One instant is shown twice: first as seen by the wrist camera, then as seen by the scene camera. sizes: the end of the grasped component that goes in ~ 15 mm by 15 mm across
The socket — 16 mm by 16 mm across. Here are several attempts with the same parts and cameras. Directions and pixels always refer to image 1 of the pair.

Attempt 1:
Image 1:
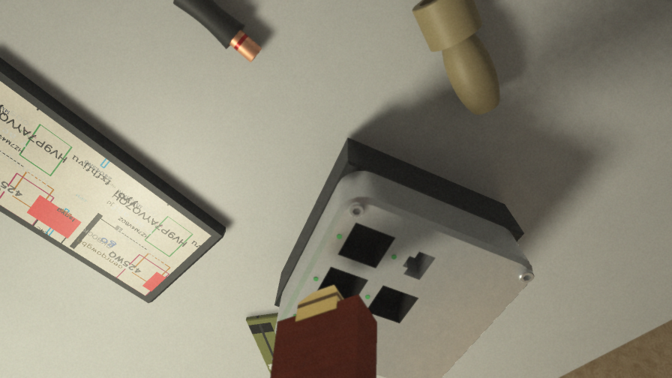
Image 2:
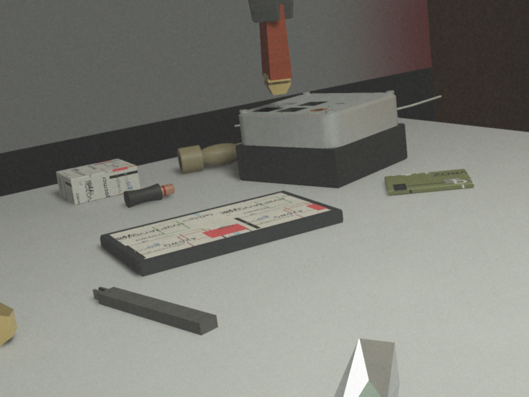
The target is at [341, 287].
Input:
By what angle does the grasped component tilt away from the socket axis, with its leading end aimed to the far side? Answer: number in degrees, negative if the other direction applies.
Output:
-2
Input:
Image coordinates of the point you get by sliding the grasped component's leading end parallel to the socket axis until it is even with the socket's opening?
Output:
[330, 273]

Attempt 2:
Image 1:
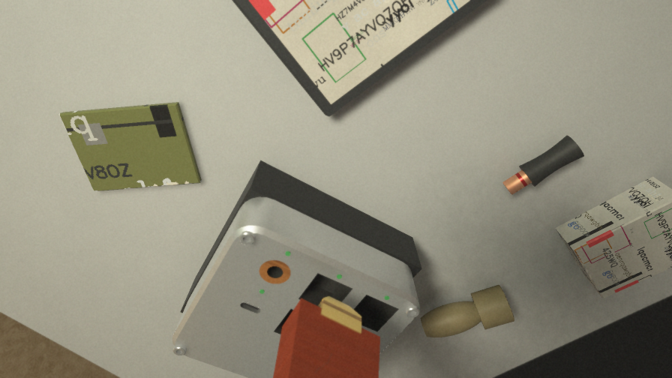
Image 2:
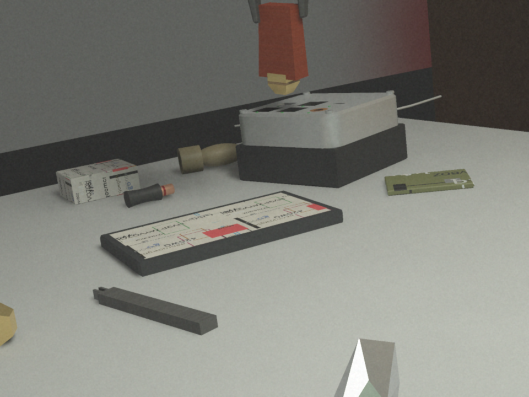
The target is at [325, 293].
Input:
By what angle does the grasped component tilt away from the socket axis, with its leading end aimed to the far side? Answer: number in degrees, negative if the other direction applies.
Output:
6
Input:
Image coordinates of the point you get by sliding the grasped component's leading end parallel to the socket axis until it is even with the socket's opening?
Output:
[333, 285]

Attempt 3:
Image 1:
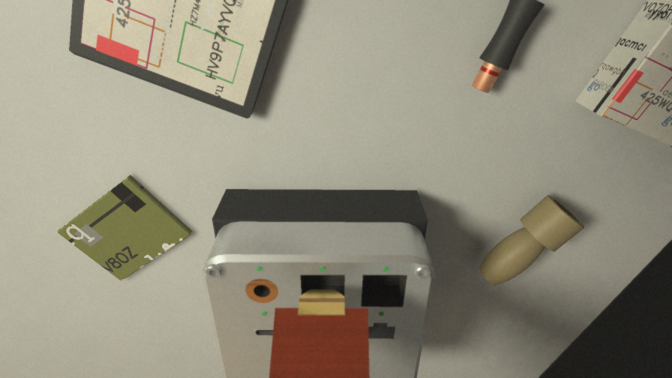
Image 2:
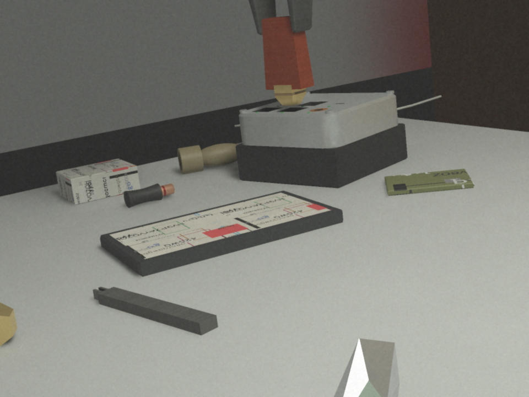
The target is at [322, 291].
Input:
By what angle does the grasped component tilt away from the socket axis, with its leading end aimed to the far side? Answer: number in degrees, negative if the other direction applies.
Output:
0
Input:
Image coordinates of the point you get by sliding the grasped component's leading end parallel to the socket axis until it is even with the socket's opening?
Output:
[322, 291]

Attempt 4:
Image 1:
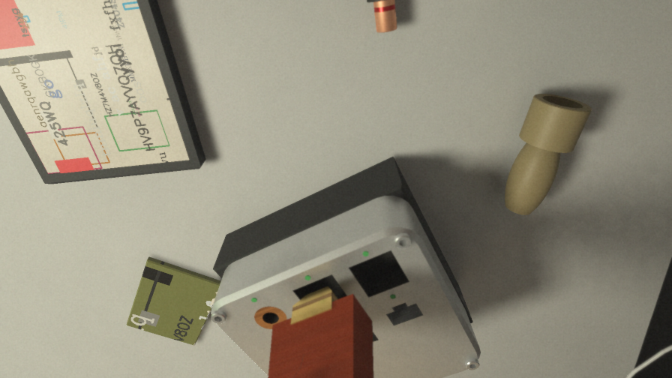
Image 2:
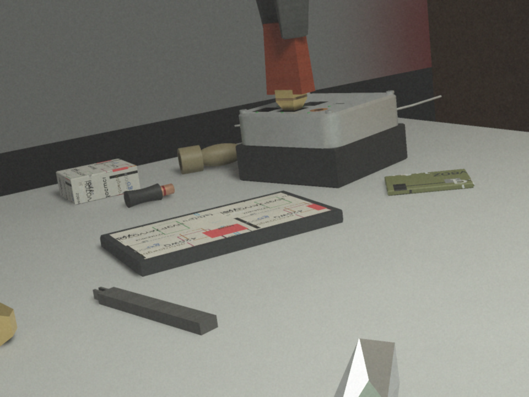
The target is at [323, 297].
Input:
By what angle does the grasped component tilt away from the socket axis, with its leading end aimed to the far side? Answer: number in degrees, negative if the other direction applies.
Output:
0
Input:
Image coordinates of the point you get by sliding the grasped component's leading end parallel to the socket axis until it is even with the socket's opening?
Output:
[323, 297]

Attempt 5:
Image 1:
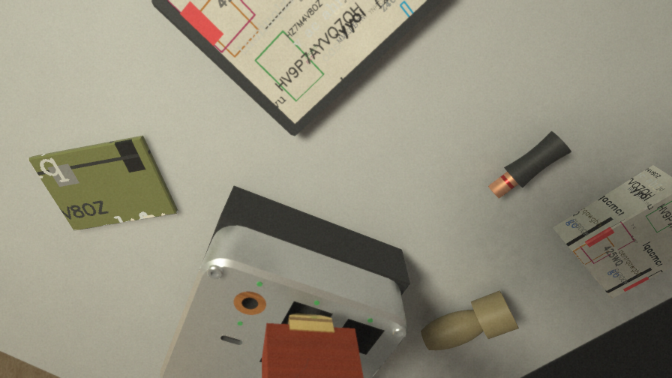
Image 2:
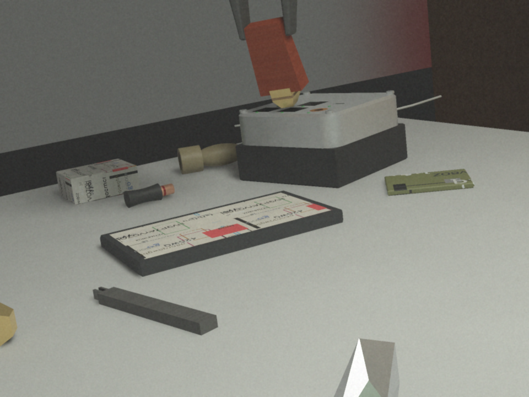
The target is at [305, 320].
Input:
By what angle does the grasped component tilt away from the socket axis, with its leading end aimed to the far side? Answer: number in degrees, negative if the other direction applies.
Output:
15
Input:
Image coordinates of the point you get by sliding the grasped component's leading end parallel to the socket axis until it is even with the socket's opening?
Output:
[307, 315]
